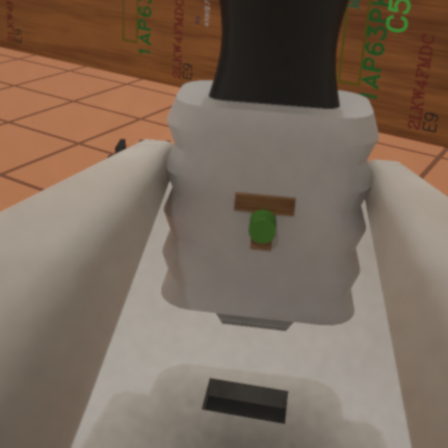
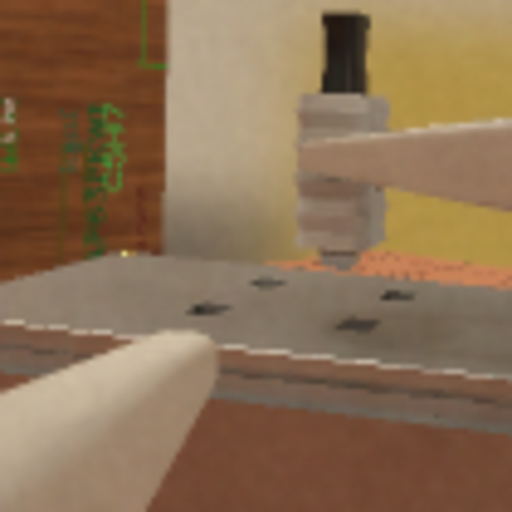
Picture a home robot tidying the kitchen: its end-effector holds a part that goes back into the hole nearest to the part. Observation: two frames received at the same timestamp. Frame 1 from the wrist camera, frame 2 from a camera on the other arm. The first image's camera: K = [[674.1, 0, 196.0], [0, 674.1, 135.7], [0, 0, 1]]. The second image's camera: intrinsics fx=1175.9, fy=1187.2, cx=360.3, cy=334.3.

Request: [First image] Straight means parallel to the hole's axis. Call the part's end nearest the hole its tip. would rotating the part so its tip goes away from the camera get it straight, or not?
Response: yes
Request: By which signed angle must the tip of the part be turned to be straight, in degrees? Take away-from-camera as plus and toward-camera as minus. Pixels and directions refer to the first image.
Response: +2°
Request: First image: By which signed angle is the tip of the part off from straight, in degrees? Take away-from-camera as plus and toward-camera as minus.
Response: -2°
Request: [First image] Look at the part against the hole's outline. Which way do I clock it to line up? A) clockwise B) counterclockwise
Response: A
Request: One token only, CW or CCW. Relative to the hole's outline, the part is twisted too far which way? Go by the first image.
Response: CCW
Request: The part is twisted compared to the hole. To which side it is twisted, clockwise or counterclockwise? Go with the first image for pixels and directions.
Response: Counterclockwise
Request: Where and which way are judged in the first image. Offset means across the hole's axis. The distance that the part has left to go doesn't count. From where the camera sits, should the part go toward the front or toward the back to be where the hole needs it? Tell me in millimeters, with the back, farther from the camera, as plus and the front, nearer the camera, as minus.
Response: -5 mm
